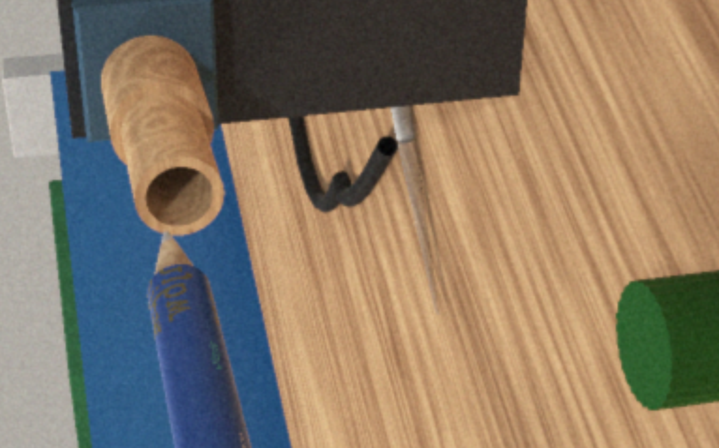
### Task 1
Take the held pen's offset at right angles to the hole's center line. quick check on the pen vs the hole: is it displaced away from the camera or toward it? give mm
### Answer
away from the camera, 2 mm
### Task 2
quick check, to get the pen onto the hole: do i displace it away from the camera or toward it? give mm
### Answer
toward the camera, 2 mm
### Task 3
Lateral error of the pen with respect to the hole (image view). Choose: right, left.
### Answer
Left
